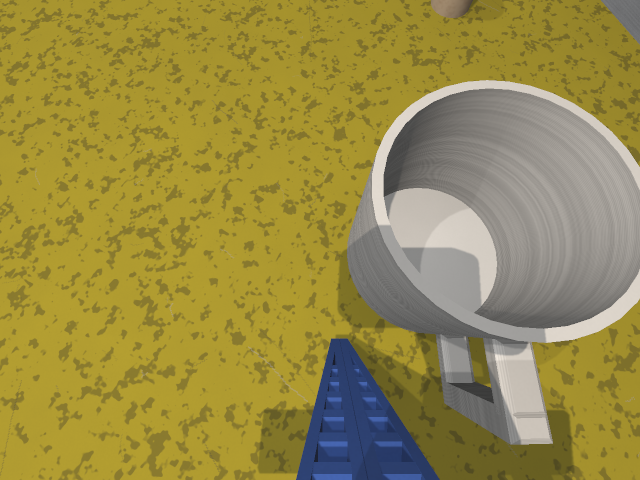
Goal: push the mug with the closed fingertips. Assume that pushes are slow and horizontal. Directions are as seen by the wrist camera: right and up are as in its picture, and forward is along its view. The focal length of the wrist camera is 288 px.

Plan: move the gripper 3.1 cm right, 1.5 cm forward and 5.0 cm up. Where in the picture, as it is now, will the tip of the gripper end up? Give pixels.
(396, 244)

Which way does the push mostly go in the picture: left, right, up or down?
up

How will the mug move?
It slides, and turns clockwise by about 25° (seen from above).
